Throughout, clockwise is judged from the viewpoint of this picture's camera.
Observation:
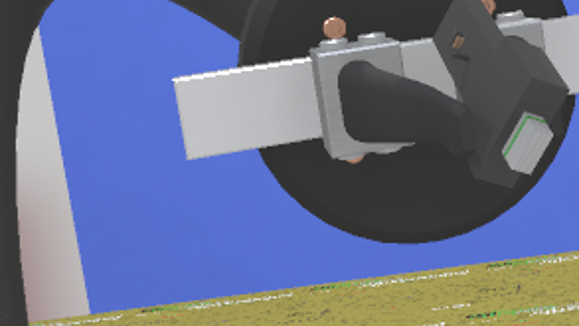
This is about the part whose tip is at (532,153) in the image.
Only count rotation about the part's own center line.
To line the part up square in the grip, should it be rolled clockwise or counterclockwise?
Counterclockwise
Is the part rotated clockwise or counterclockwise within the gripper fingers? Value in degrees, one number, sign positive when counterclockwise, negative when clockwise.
-29
